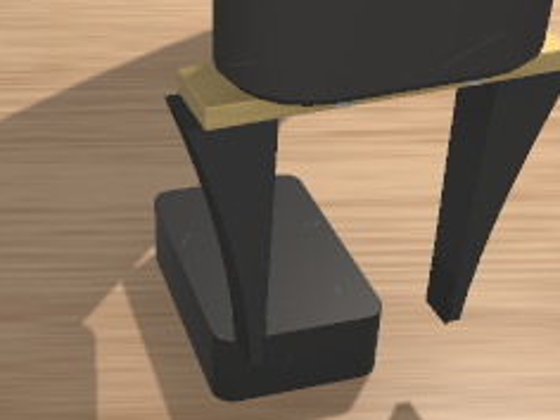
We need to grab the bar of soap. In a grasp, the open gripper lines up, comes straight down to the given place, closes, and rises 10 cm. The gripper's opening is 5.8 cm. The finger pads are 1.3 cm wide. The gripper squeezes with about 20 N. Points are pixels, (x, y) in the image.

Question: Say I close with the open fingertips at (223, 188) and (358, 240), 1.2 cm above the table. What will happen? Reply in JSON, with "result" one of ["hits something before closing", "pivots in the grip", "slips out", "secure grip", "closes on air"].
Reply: {"result": "slips out"}
